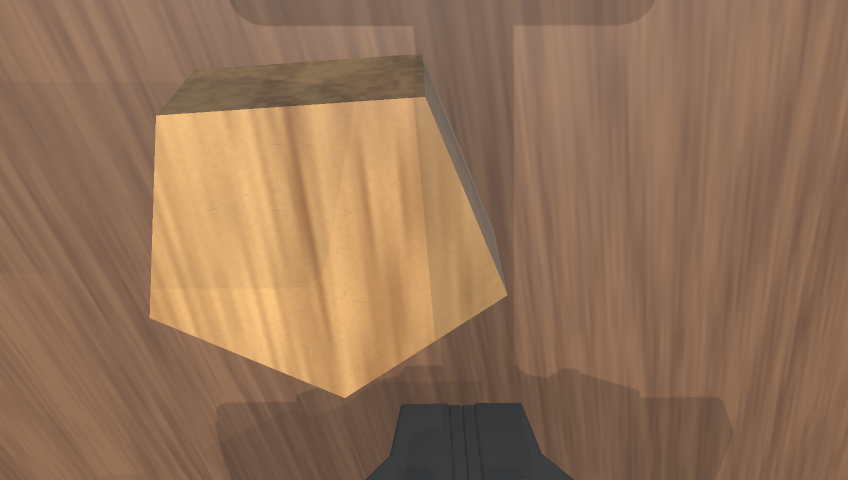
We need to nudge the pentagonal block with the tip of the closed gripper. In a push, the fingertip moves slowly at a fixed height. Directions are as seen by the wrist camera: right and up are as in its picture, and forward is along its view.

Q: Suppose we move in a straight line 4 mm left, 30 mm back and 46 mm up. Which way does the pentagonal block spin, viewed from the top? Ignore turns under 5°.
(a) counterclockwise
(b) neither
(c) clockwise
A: a

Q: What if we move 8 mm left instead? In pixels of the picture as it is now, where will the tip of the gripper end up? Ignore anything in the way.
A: [422, 443]
